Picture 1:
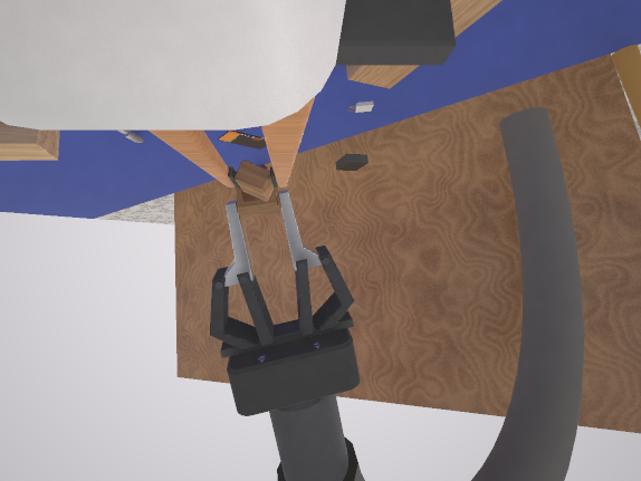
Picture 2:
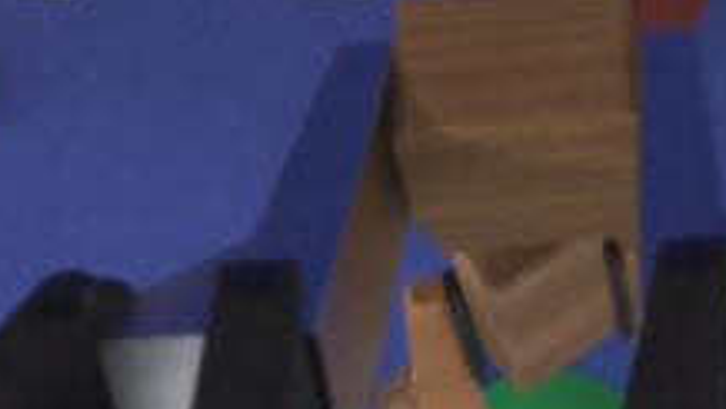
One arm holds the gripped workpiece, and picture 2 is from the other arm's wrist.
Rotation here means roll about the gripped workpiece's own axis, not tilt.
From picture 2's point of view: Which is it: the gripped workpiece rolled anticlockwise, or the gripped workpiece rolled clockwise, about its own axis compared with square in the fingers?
anticlockwise
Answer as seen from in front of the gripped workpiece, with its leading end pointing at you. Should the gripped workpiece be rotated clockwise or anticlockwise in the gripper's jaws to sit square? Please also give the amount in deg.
24° clockwise
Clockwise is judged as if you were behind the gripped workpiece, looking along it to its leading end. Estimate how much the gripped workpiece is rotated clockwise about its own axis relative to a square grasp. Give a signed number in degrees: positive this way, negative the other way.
24
